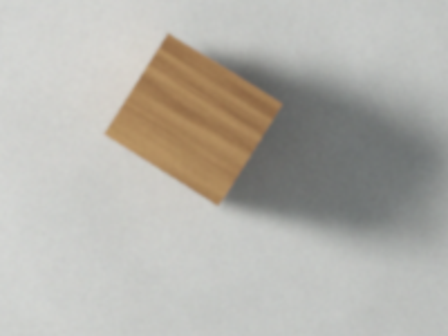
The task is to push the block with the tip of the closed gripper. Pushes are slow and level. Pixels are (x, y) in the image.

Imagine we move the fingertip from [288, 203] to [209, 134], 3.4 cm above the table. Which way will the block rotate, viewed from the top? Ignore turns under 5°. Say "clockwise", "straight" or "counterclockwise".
straight
